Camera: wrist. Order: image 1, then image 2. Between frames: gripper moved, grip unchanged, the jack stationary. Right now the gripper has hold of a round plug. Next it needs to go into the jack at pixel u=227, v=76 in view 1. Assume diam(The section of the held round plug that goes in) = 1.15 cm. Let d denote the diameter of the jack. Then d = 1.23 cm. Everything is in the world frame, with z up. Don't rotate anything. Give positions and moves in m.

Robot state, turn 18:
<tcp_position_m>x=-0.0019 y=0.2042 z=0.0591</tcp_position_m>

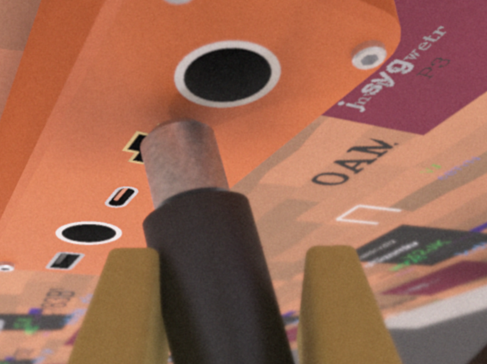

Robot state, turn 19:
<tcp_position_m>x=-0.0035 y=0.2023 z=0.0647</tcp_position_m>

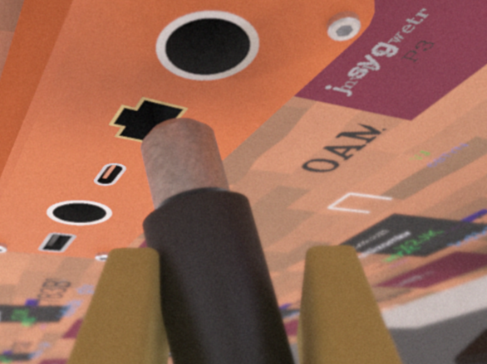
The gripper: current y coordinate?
0.2023 m
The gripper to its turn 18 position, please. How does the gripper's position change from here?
x=0.0016 y=0.0019 z=-0.0056
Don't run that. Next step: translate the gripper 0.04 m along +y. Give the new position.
x=-0.0035 y=0.2423 z=0.0647
